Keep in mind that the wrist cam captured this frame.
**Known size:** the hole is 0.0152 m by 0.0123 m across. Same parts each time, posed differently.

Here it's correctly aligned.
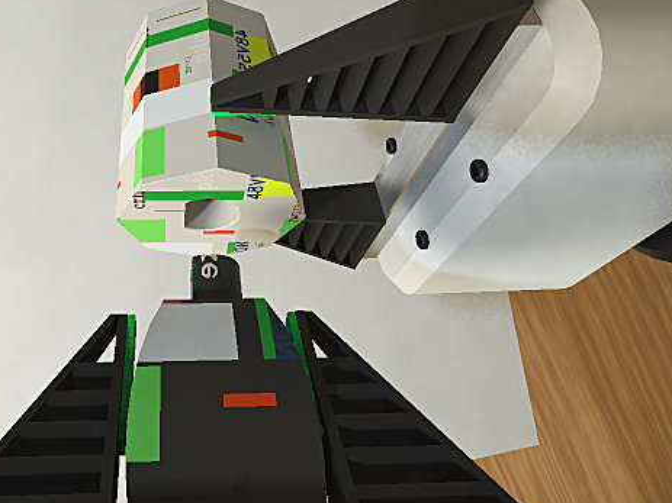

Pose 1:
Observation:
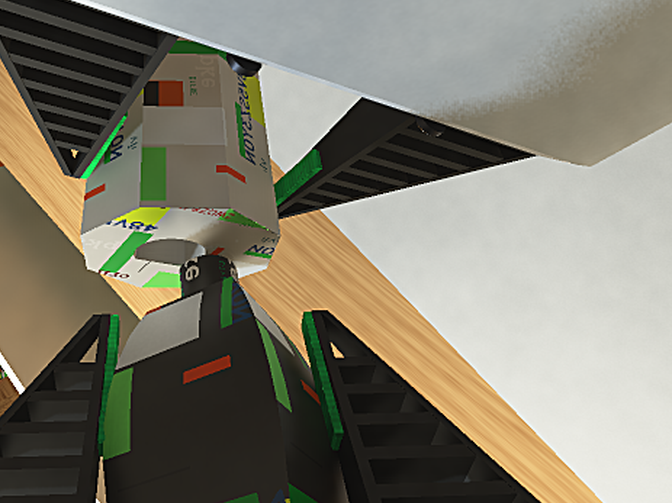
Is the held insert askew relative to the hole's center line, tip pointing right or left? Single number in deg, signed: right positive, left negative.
-4
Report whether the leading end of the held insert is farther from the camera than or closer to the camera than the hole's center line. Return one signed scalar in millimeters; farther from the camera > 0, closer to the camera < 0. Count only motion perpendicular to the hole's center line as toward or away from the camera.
+4
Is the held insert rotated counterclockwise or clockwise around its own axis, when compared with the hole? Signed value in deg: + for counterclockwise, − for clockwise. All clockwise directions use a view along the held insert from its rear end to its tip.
-35
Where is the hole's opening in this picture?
(170, 254)
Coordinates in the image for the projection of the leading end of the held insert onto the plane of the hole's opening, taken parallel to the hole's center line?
(205, 261)

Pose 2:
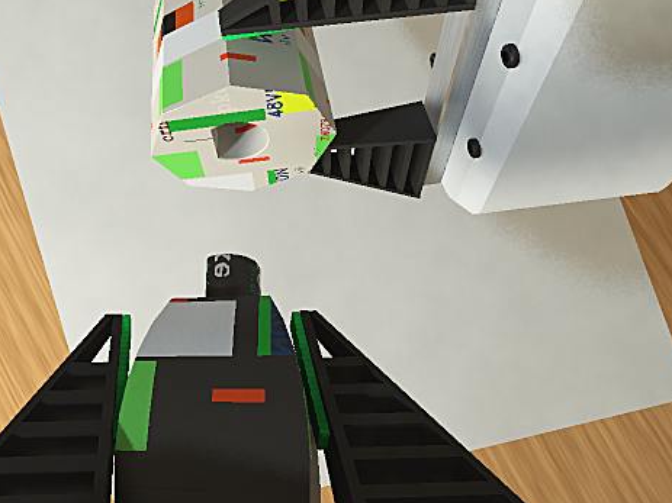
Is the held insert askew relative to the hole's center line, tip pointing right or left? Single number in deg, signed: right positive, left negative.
+5
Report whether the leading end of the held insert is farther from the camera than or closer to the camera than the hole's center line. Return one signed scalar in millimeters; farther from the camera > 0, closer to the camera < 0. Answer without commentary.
+9
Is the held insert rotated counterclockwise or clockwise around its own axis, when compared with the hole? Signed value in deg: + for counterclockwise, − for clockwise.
+2
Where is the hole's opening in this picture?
(235, 142)
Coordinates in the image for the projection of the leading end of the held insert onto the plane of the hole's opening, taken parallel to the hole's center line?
(221, 163)

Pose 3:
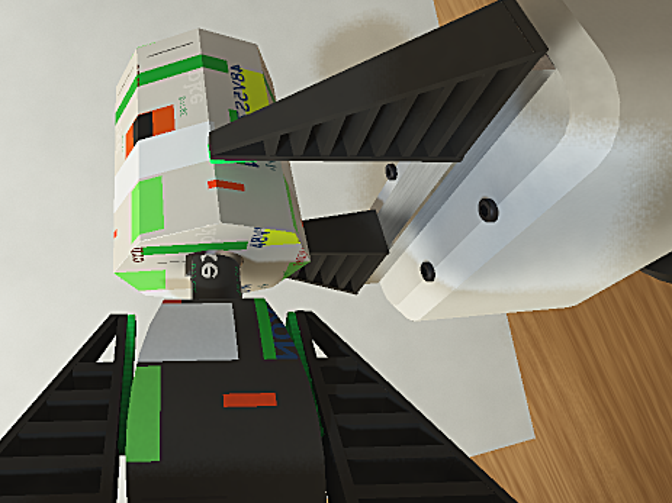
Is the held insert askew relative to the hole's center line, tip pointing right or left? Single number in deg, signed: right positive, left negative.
+3
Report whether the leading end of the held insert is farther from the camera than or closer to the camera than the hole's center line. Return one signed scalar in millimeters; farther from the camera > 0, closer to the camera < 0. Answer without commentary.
-2
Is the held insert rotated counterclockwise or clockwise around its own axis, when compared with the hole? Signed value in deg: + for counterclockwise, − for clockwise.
0
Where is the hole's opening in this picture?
(207, 264)
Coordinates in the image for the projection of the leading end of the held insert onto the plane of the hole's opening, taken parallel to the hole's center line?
(208, 261)

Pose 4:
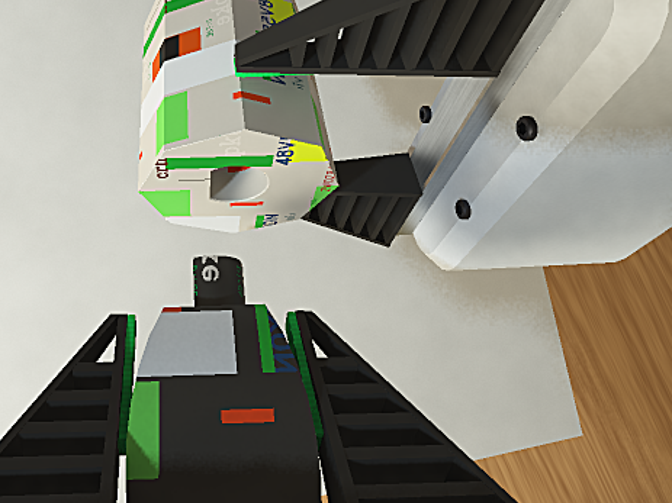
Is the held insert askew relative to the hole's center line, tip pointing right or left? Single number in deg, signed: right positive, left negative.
0
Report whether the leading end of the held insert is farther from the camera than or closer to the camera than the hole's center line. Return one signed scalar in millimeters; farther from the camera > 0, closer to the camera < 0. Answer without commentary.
+8
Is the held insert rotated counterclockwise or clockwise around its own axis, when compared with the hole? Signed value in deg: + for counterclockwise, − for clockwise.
+1
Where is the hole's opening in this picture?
(233, 185)
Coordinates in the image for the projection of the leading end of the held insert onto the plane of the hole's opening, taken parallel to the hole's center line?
(208, 204)

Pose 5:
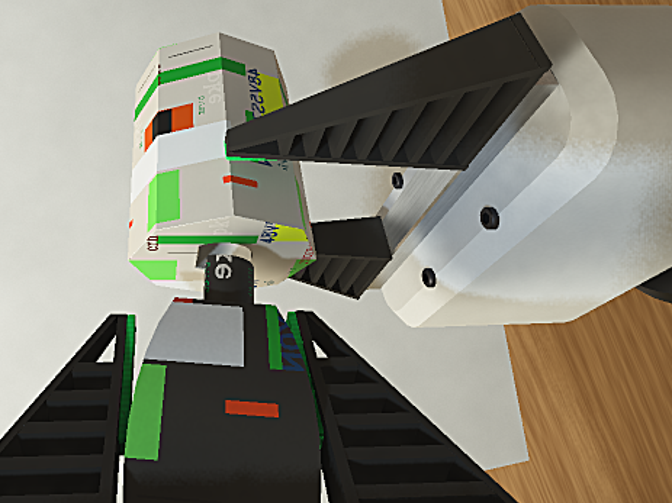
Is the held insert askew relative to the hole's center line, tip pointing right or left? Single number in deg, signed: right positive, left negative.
+6
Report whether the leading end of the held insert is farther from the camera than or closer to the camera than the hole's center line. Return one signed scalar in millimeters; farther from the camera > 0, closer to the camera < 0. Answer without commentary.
-7
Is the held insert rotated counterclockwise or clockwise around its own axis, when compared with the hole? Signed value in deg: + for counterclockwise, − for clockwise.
+1
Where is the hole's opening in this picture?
(218, 257)
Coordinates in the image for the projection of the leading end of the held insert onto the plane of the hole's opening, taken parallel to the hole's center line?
(221, 244)

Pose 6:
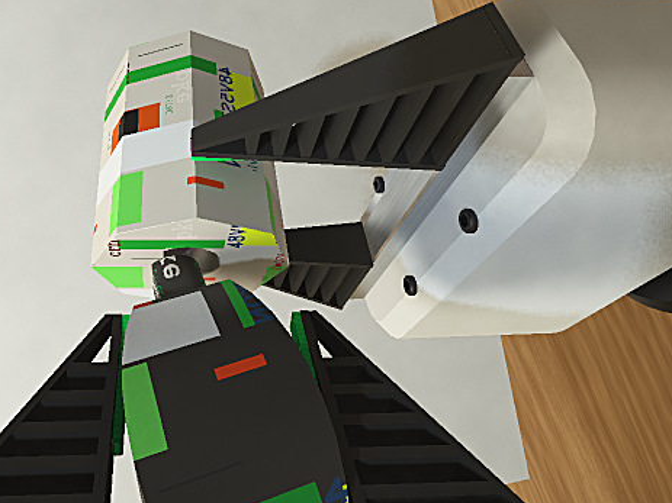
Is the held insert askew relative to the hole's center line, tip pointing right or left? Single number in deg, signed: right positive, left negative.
-15
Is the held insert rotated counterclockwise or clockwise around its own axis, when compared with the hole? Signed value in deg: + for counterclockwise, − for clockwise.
+1
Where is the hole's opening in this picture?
(185, 263)
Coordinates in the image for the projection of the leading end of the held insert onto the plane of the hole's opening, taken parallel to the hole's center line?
(169, 263)

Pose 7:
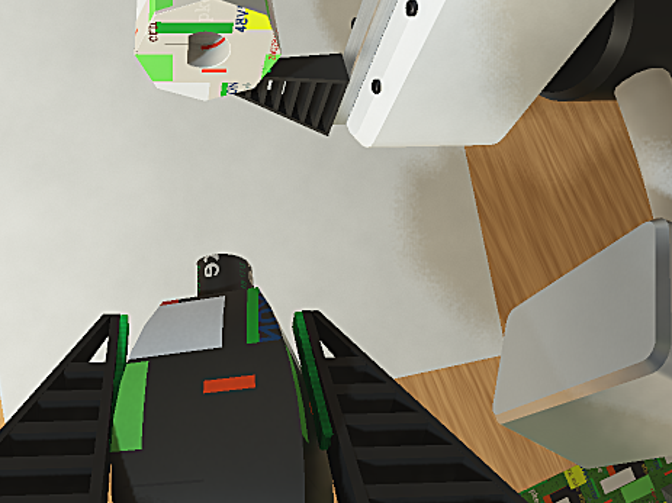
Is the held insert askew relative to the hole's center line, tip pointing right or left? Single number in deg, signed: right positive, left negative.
+1
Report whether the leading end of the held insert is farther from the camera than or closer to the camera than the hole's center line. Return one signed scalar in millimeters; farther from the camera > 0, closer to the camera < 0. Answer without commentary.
-2
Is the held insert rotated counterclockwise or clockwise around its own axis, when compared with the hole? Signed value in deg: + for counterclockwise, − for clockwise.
+20
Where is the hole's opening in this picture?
(204, 50)
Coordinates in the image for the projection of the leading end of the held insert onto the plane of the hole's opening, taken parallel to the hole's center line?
(207, 46)
